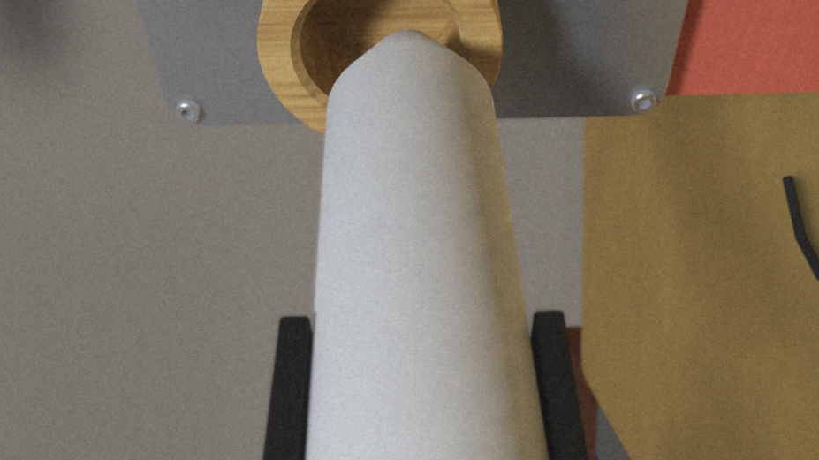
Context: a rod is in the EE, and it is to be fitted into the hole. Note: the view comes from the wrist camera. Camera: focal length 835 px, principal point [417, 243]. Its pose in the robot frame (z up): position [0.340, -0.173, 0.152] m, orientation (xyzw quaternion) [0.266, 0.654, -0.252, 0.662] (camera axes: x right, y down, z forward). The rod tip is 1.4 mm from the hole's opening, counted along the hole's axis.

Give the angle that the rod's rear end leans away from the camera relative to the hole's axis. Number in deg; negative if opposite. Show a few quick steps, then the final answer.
If it were straight, the rod would be seen about 34° from end-on
It's seen about 35° from end-on
Its rear end leans 35 - 34 = 1° further from the camera, so its tip points nearer to the camera
Answer: 1
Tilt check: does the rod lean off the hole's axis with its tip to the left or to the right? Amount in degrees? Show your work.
Tip at [407, 56]
50 mm back along its center line: [416, 242]
If it were straight, that would be at [410, 241]
The difference has a component of 6.3 px to the right
At about 6.4 px/mm, that's 6.3 / 6.4 = 1.0 mm
Its rear end leans asin(1.0 / 50) = 1° that way, so its tip points to the left
Answer: 1 degree left
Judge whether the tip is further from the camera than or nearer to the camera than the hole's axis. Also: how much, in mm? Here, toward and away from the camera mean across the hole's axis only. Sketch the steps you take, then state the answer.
Tip at [407, 56], hole at [380, 54]
Gap along the axis ≈ 1.4 mm
Pushed straight in, it lands at [407, 52]
Its miss has a component of 2.3 px nearer to the camera
Scale that way ≈ 4.28 px/mm
Offset = 2.3 / 4.28 = 0.5 mm
Answer: 0.5 mm nearer
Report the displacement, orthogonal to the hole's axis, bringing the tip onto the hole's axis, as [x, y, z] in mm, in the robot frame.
[0.3, 0.0, 5.4]
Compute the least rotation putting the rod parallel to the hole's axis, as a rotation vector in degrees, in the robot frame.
[1, 0, 0]
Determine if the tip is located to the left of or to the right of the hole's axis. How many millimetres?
5.4 mm right
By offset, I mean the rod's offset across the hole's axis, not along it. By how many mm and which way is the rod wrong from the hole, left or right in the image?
5.4 mm right
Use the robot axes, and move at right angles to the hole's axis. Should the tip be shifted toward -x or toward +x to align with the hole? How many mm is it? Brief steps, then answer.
Move to the right ≈ -5.4 mm, along [0.04, 0.00, -1.00]
Move further from the camera ≈ 0.5 mm, along [1.00, 0.00, 0.04]
x: -5.4 × 0.04 + 0.5 × 1.0 = 0.3 mm
Answer: 0.3 mm +x
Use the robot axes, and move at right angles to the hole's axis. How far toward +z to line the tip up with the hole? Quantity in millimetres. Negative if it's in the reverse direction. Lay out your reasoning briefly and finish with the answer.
Move to the right ≈ -5.4 mm, along [0.04, 0.00, -1.00]
Move further from the camera ≈ 0.5 mm, along [1.00, 0.00, 0.04]
z: -5.4 × -1.0 + 0.5 × 0.04 = 5.4 mm
Answer: 5.4
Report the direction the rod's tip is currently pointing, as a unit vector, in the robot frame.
[-0.01, -1.00, 0.02]
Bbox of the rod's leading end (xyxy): [376, 29, 439, 82]
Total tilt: 1 degree
